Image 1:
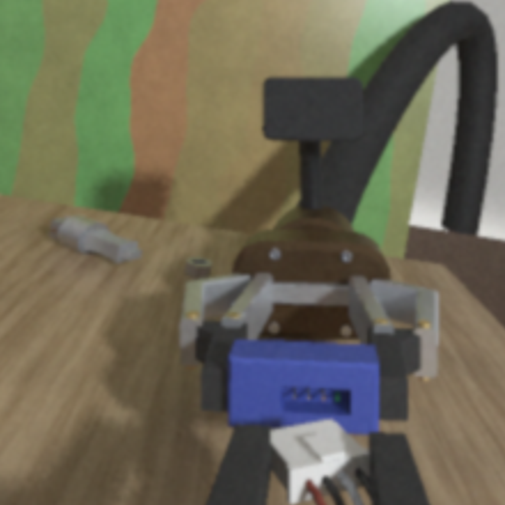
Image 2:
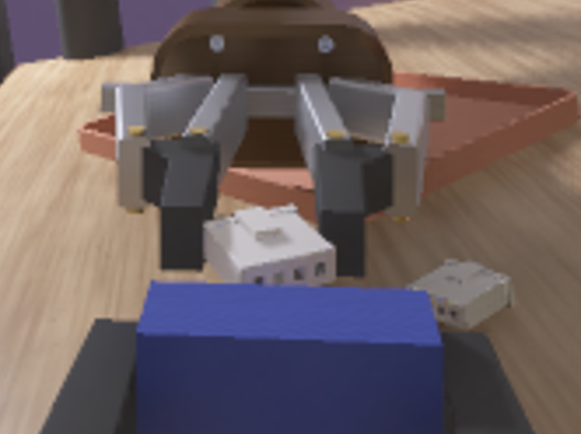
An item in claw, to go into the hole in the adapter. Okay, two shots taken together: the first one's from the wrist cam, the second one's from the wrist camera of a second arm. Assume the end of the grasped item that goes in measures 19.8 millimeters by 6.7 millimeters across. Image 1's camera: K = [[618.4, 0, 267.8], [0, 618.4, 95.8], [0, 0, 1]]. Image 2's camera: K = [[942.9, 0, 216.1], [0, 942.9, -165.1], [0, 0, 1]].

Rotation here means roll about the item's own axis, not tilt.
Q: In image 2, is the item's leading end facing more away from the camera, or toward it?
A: Toward
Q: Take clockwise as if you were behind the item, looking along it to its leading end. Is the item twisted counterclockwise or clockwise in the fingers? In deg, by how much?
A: 0 degrees
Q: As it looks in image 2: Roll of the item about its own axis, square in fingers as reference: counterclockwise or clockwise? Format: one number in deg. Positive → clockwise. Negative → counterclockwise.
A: 0
